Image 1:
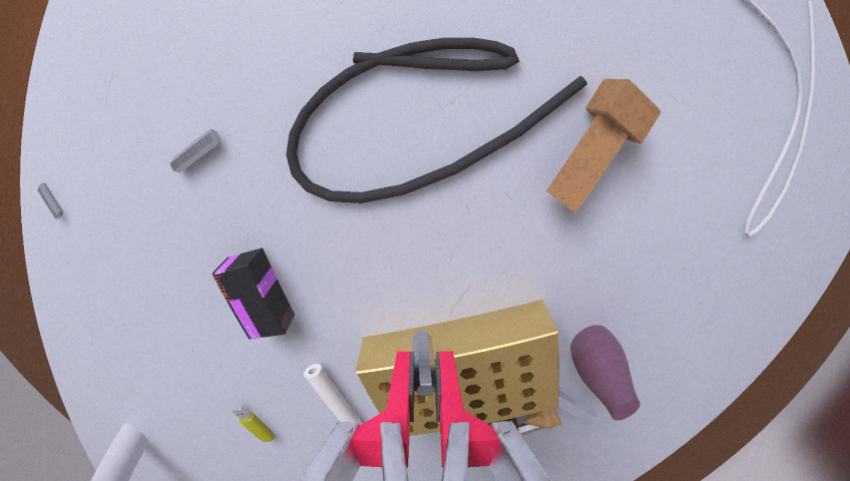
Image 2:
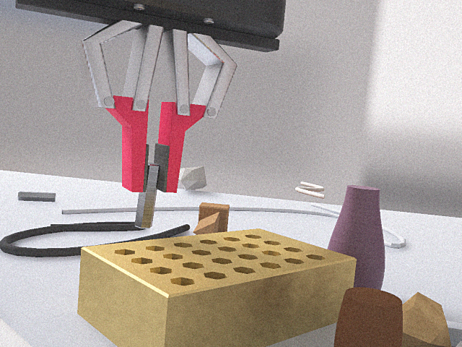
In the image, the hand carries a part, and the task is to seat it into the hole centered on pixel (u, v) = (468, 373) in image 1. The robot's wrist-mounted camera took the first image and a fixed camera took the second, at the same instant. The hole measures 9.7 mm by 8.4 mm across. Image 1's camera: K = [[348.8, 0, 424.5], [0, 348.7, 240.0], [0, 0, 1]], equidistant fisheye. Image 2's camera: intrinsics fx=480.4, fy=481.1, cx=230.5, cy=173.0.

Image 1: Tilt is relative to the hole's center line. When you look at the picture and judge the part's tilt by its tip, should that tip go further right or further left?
The tip should go further right.

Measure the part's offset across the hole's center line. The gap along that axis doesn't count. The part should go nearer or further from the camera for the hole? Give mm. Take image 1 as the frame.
Further, 30.2 mm.

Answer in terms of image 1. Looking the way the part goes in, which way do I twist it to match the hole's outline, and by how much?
Counterclockwise, 14°

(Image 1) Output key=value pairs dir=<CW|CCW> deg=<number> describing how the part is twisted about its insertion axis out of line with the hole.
dir=CW deg=14

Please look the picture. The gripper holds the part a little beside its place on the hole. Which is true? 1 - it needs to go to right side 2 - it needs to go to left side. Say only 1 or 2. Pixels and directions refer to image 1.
1

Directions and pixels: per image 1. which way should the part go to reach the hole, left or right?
right

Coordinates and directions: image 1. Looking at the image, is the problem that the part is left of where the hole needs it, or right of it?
It's left of it.

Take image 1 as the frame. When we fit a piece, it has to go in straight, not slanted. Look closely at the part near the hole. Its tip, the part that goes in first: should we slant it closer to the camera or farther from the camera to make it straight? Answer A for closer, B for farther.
B

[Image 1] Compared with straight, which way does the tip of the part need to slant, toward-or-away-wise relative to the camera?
Away from the camera
